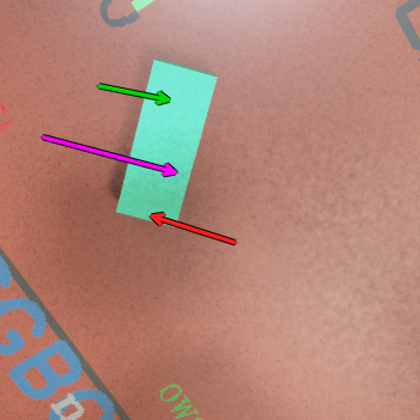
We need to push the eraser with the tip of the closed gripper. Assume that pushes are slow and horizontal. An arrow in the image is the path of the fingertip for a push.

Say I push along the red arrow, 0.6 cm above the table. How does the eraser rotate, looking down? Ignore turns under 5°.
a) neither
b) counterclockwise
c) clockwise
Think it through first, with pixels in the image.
The push goes from (234, 242) to (152, 216).
In the image, it goes mostly left.
The center of mass is at (165, 143).
The push's line passes below the center of mass.
Pushing left, below the center of mass, turns it clockwise.
Answer: c
